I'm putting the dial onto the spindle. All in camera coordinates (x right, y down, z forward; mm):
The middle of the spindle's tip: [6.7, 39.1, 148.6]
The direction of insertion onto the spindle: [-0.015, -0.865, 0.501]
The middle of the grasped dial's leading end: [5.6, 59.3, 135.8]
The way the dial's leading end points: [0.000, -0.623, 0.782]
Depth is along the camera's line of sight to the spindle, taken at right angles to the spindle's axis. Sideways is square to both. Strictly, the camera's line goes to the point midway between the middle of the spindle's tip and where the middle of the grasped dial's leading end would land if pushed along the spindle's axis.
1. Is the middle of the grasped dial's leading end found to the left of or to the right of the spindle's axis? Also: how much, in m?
0.001 m left
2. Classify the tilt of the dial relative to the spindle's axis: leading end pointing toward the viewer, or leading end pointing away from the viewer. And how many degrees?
21.4° away
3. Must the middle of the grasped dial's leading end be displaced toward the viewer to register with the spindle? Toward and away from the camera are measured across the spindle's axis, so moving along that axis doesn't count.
No
